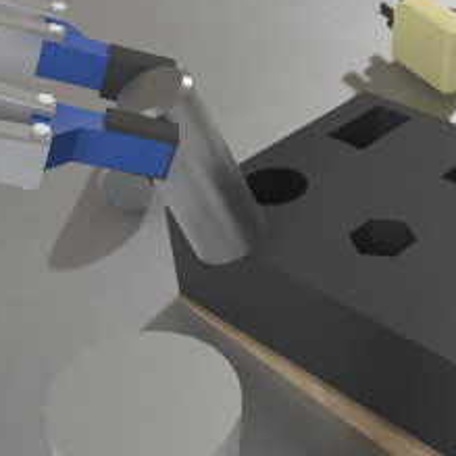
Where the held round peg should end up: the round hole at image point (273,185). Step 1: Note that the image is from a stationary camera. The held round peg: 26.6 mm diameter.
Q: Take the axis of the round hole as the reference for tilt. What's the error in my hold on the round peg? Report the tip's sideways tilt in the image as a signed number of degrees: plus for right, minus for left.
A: 16°
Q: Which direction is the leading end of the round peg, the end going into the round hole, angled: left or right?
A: right
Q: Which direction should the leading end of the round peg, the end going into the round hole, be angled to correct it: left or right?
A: left
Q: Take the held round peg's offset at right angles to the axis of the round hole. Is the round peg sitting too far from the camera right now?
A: No
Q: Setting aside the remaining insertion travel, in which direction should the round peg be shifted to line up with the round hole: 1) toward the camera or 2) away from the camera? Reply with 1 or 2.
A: 2
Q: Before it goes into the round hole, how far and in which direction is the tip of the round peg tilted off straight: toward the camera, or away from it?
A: 5° away from the camera
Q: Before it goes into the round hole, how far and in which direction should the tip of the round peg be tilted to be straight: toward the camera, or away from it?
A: 5° toward the camera
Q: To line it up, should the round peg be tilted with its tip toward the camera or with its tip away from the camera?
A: Tilt it 5° with its tip toward the camera.
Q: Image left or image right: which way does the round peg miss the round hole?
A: Image left
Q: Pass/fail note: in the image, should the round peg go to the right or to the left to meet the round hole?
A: To the right
